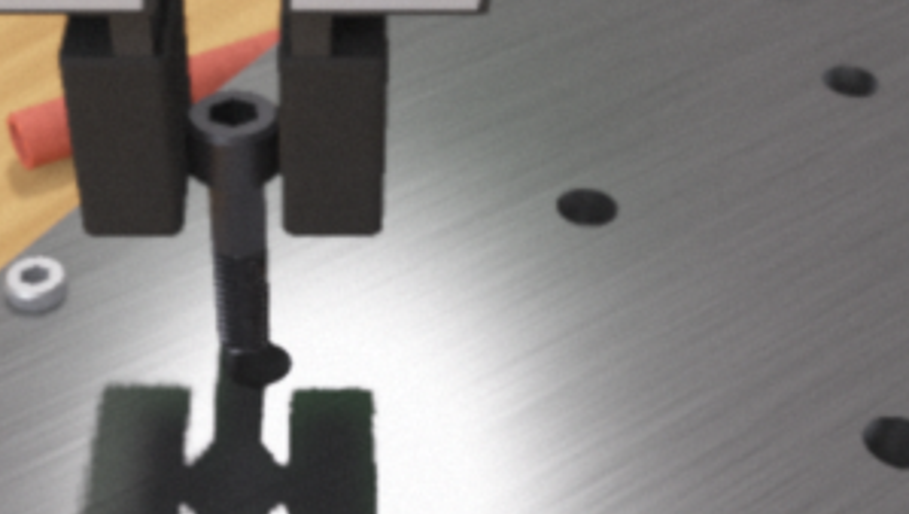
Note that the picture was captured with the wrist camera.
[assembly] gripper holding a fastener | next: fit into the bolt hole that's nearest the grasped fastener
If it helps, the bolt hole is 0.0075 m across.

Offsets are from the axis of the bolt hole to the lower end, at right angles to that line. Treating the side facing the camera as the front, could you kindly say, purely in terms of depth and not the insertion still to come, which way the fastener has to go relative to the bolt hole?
Toward the front
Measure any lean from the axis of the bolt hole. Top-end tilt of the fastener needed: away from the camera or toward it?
The top end needs tilting 2.5° toward the camera.
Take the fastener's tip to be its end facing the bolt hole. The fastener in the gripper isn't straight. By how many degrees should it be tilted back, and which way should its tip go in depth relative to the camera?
2.5°, tip away from the camera
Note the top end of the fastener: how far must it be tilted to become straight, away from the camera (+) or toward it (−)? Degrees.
-2.5°
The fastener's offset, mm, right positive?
-1 mm
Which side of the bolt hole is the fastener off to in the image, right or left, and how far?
Left, 1 mm
